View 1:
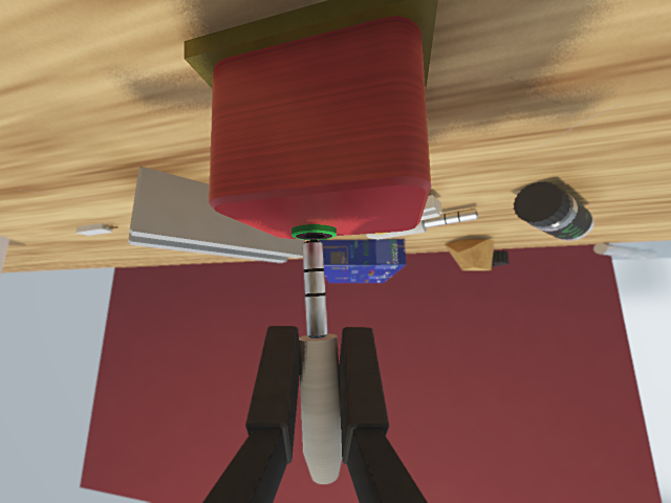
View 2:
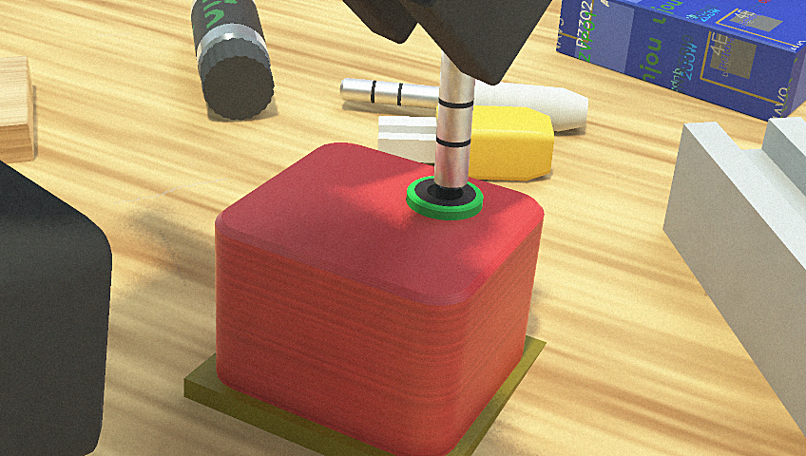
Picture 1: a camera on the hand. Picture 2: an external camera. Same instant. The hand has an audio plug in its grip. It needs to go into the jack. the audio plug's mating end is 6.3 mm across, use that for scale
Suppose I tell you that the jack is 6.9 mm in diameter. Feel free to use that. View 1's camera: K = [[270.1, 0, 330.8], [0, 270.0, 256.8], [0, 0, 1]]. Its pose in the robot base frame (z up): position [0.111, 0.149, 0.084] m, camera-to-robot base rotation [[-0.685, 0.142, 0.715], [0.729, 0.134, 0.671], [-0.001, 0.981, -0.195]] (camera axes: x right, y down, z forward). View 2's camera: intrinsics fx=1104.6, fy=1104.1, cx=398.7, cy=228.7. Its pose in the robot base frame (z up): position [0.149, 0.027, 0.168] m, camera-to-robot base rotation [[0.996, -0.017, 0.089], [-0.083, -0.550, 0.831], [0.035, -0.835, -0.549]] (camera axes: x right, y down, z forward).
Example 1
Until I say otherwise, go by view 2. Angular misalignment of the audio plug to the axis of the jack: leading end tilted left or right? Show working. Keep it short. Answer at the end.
Leading end at (450, 185)
20 mm back along its center line: (457, 83)
If it were straight, that would be at (461, 85)
The difference has a component of 3.9 px left
At about 5.61 px/mm, that's 3.9 / 5.61 = 0.7 mm
Its tail end leans asin(0.7 / 20) = 2° that way, so its leading end points right
Answer: right
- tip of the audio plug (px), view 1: (312, 241)
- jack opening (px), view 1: (314, 236)
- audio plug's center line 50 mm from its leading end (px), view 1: (321, 405)
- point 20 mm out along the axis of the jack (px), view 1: (314, 299)
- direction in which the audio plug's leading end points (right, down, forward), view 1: [-0.06, -0.99, 0.12]
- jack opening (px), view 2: (445, 191)
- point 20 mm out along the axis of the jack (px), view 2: (455, 92)
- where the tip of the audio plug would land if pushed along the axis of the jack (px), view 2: (449, 192)
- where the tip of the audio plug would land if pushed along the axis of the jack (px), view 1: (312, 236)
